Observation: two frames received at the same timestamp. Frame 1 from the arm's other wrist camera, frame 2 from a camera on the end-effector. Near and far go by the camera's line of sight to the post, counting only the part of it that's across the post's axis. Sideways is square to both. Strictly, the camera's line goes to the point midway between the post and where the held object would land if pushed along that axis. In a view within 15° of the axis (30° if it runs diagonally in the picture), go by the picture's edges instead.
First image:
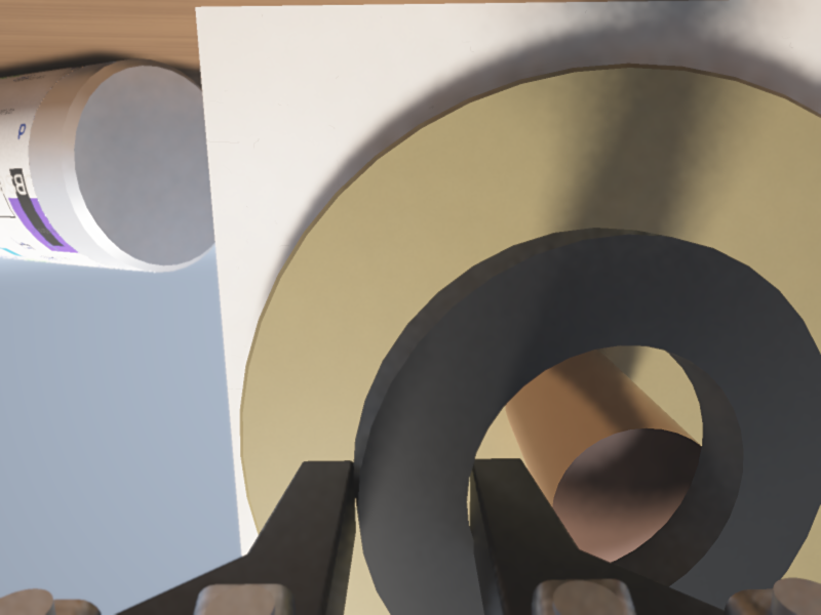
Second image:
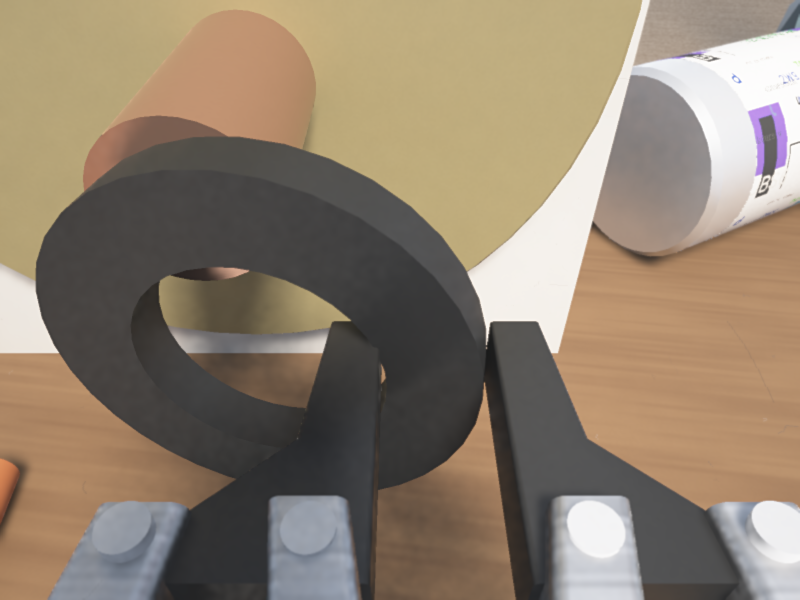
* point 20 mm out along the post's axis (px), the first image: (708, 610)
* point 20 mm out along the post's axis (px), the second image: (132, 310)
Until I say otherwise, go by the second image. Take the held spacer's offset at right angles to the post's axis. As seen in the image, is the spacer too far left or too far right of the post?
Too far right
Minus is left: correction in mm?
-16.3 mm
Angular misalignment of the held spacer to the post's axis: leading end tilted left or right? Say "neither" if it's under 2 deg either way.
right
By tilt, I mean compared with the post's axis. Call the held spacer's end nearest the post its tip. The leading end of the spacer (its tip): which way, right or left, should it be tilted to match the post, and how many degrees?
Left, 9°
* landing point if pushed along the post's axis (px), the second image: (287, 284)
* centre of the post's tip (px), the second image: (184, 207)
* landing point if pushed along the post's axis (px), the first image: (561, 424)
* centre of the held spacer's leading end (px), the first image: (581, 456)
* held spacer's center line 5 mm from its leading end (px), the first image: (600, 476)
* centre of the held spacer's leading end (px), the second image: (277, 330)
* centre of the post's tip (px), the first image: (639, 510)
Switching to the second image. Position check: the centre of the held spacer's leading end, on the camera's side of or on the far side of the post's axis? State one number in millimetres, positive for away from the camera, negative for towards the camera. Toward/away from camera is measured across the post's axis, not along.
7.2
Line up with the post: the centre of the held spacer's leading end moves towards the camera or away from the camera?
towards
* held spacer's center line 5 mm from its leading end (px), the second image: (264, 357)
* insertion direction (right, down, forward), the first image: [0.00, -0.22, 0.98]
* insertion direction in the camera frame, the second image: [0.00, -0.66, 0.75]
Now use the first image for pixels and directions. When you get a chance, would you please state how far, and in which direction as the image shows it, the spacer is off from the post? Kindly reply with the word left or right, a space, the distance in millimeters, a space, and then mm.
left 2.6 mm
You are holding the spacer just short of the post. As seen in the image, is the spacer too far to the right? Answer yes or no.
No
